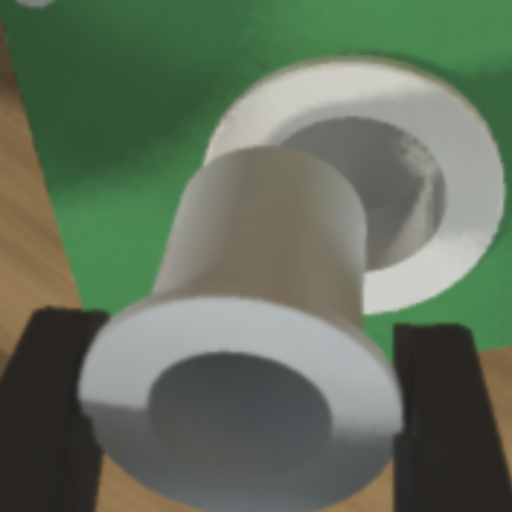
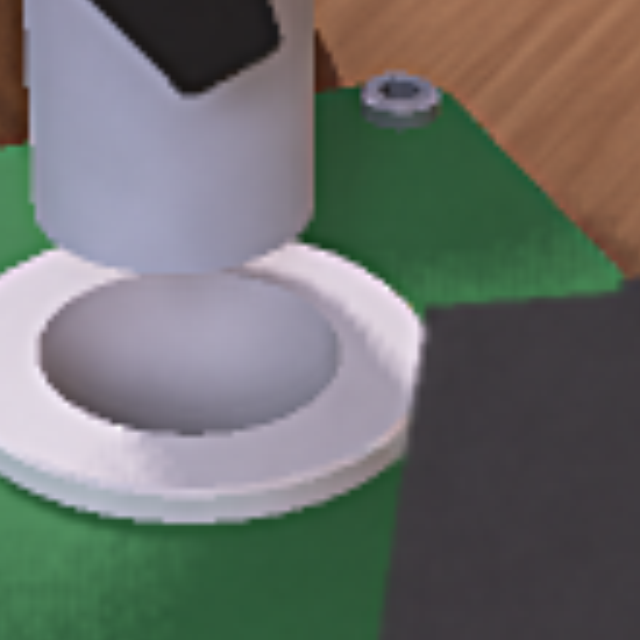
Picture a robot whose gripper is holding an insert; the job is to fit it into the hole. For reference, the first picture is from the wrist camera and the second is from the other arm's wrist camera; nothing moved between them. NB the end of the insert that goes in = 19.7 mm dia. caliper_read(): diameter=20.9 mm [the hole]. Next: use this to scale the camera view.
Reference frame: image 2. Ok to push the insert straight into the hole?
No. Shift the insert 0.001 m to the right and 0.008 m toward the viewer. Then guide it straight in.
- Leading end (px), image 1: (272, 223)
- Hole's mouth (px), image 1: (352, 198)
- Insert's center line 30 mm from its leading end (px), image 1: (240, 412)
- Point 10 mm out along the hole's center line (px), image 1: (350, 245)
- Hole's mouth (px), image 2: (189, 349)
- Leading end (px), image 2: (174, 200)
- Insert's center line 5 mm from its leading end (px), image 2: (173, 138)
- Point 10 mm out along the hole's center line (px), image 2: (190, 223)
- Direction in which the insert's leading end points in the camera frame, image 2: [0.00, 0.88, 0.47]
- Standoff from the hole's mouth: 0.007 m
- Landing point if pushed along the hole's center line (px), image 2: (173, 286)
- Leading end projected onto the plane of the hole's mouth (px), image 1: (277, 191)

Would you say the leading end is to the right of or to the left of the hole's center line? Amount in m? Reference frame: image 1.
Left, 0.008 m

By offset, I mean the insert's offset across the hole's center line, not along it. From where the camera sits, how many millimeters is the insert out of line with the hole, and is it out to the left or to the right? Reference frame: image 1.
8 mm, to the left
